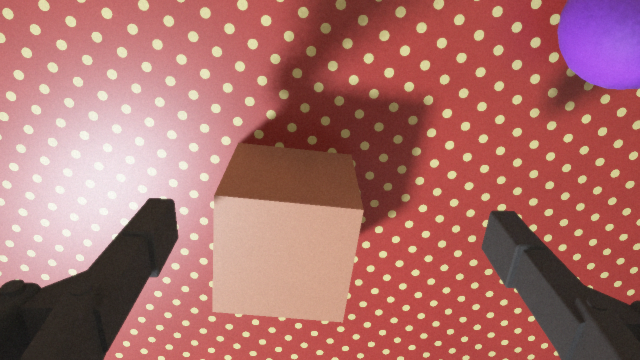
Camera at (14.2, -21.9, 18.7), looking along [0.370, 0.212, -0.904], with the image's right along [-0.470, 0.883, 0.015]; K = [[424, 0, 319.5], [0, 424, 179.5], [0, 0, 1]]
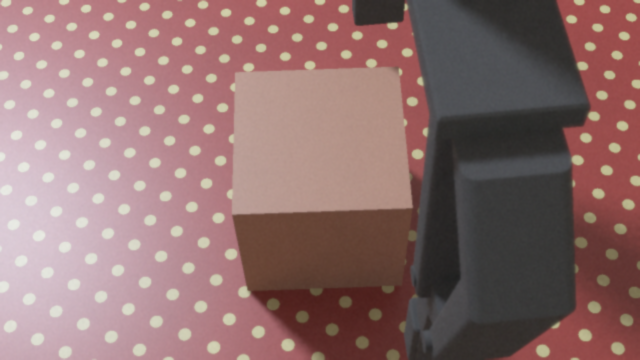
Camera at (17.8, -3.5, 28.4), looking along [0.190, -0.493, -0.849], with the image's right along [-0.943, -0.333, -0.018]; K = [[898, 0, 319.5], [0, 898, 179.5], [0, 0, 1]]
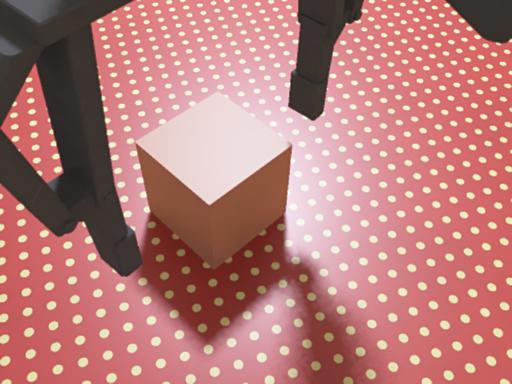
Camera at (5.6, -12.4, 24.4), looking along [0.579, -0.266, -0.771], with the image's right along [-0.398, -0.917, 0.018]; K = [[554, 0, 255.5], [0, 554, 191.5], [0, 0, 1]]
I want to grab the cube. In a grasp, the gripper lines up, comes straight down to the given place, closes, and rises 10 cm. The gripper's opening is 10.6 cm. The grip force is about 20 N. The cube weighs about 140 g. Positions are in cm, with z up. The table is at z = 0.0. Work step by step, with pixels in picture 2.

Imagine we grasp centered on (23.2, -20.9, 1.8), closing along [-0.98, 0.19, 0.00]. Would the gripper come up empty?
Open fingertips: (230, 82) and (488, 203)
Their height above the table: 1.8 cm
Way in: clear.
The fingers overlap it by 3.5 cm from their tips.
They meet a corner or a slope.
That's too steep for friction to hold.
Answer: Yes
